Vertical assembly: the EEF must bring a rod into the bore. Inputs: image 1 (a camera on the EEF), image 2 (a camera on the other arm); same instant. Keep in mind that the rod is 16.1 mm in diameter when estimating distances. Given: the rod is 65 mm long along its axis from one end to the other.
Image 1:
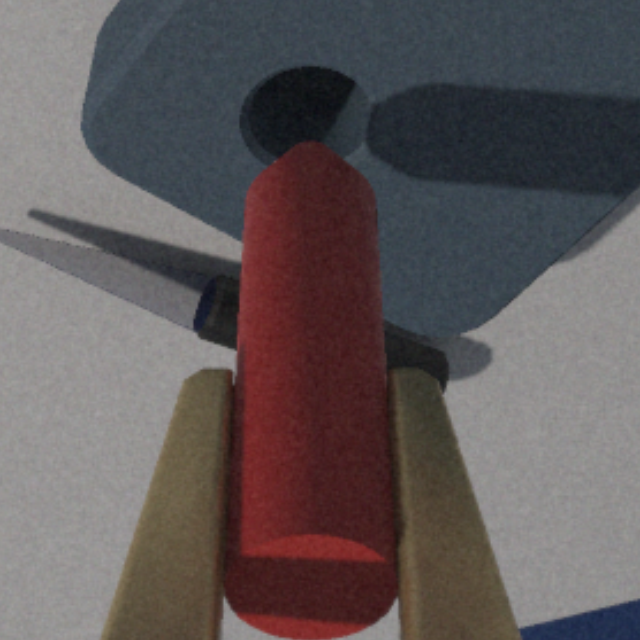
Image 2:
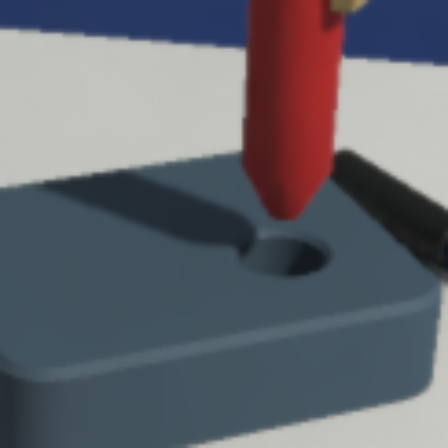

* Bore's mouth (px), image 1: (310, 122)
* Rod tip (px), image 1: (310, 159)
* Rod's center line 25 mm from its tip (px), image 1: (310, 293)
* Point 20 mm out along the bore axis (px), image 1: (311, 220)
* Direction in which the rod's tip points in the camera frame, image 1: [0.00, -0.61, 0.79]
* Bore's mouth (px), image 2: (281, 252)
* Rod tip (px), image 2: (283, 213)
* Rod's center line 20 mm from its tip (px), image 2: (290, 108)
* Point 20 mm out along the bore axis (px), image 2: (287, 150)
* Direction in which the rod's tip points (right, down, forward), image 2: [-0.04, 0.82, 0.57]
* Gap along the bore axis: 7.7 mm
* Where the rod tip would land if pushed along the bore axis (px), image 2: (281, 252)
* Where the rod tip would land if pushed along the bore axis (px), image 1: (310, 123)
